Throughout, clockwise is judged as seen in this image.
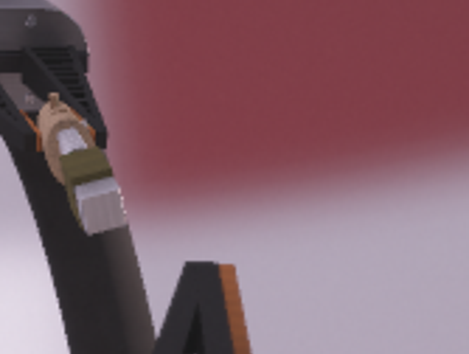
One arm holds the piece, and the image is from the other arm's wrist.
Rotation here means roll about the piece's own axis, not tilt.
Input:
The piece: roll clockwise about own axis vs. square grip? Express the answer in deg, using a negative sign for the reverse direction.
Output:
-15
